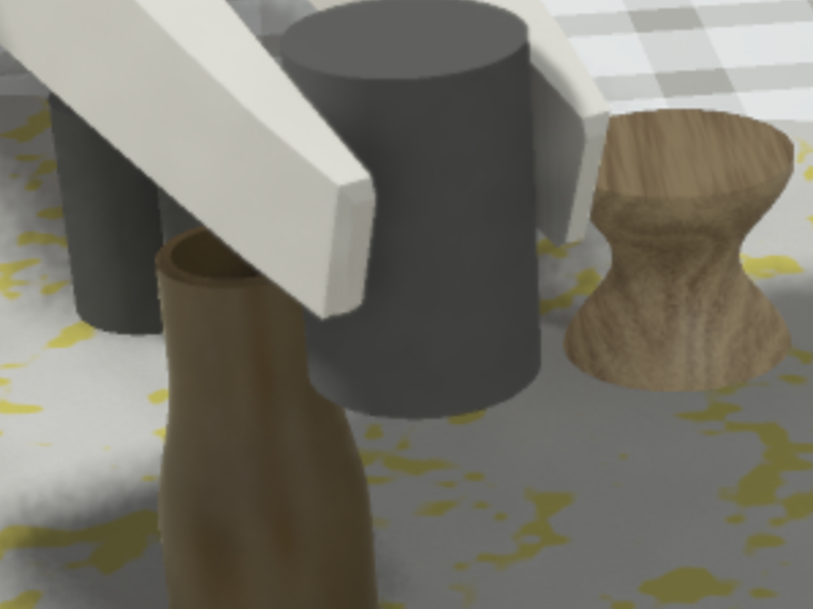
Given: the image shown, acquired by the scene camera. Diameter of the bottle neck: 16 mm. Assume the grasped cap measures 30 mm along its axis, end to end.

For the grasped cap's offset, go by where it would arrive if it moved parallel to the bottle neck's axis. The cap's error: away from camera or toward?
Toward the camera.
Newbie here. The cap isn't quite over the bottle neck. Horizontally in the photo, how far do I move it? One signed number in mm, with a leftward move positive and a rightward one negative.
+16 mm
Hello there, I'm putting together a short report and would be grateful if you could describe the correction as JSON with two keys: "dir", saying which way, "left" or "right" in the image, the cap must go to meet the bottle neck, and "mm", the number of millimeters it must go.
{"dir": "left", "mm": 16}
